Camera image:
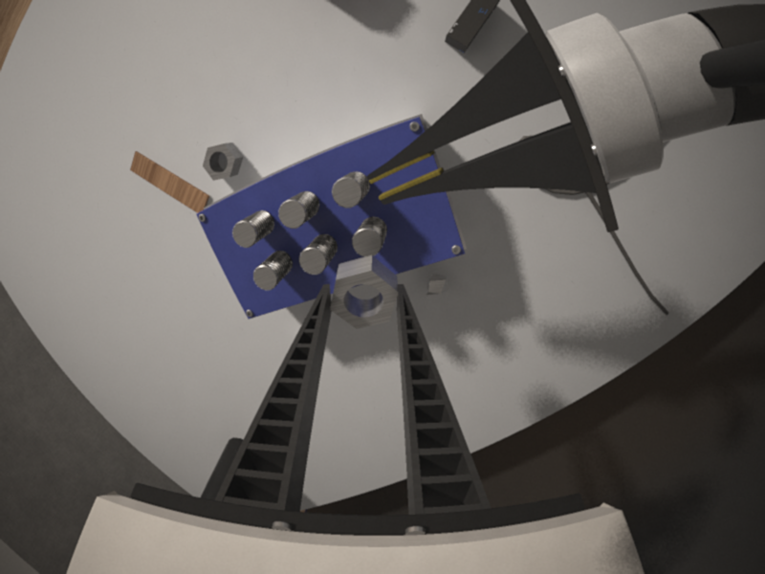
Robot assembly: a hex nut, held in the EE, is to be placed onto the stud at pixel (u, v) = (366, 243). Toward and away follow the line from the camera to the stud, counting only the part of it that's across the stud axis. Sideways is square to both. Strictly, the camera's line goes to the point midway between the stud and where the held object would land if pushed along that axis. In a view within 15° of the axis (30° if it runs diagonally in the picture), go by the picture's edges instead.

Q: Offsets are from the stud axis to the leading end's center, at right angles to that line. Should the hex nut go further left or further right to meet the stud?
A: left

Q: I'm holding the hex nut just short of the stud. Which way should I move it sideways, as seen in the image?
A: Left.

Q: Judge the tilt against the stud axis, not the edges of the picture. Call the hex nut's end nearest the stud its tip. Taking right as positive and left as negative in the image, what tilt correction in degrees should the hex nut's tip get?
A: 9°

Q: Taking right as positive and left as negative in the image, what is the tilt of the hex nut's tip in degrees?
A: -9°

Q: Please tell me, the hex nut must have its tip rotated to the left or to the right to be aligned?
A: To the right.

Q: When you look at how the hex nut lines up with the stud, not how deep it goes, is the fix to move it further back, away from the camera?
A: No

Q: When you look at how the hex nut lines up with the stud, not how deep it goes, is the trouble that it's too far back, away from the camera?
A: Yes

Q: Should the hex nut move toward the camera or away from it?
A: toward

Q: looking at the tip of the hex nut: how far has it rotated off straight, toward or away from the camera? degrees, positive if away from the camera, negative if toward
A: -4°

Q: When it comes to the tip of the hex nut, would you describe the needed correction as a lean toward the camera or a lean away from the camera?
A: Away
